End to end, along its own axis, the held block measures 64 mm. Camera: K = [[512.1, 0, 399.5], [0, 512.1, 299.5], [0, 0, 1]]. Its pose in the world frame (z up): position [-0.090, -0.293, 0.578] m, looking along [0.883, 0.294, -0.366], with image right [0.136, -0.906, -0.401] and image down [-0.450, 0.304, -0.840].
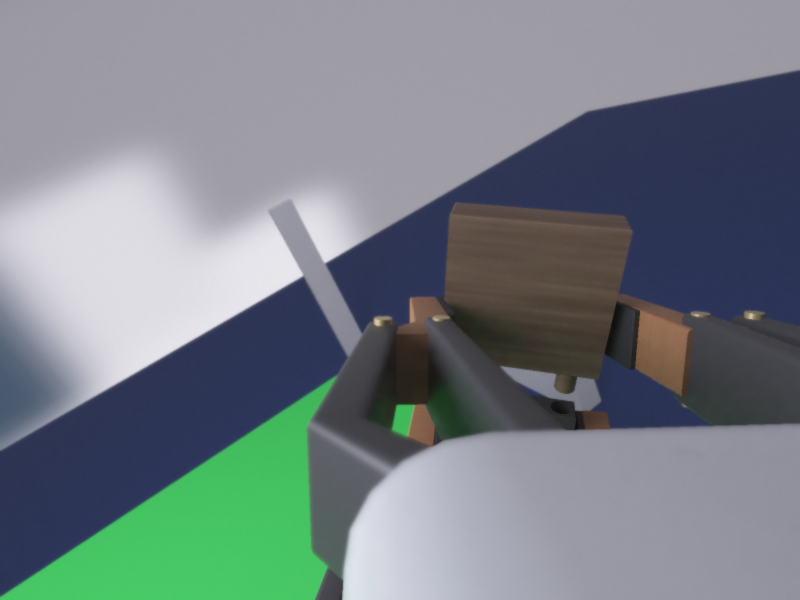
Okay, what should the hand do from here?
It's lined up and straight, so slide it straight in.
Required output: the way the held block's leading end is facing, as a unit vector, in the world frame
[0.00, 0.42, -0.91]
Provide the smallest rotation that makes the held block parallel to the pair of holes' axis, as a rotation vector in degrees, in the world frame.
[0, 0, 0]
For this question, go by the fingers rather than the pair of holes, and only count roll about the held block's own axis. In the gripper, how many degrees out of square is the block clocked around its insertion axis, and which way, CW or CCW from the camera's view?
17° CW
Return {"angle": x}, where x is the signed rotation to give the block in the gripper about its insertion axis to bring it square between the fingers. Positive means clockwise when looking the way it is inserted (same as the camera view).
{"angle": -17}
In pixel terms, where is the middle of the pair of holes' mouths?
(511, 400)
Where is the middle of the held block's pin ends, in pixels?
(514, 381)
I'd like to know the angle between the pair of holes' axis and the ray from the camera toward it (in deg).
53 degrees
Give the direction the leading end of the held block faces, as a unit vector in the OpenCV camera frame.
[-0.02, 0.89, 0.45]
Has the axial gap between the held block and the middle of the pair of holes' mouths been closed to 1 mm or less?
no
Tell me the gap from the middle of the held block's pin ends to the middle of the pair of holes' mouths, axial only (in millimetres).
8.5 mm
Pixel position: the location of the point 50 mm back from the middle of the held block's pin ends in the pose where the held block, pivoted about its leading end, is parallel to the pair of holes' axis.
(532, 255)
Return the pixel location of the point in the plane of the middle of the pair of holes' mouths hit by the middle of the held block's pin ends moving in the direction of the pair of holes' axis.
(511, 400)
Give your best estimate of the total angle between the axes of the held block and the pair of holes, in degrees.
0 degrees
